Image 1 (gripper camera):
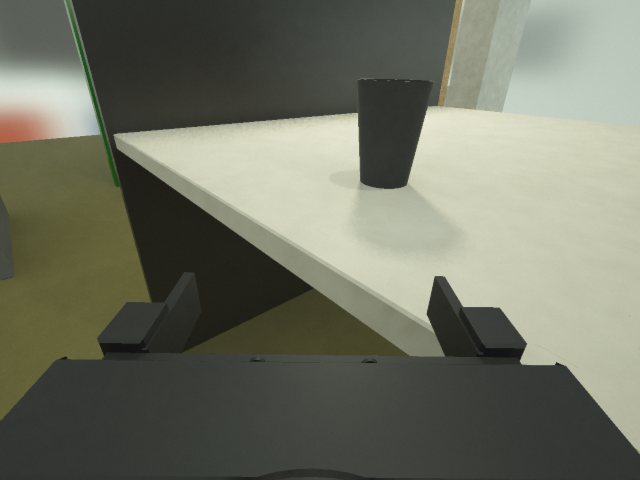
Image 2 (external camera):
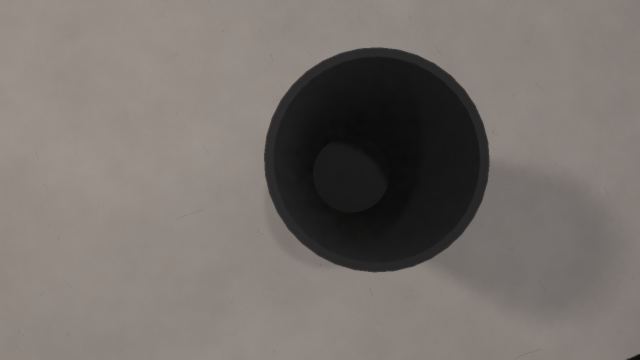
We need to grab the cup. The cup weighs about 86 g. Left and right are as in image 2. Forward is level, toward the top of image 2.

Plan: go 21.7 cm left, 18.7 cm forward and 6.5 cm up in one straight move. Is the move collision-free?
No
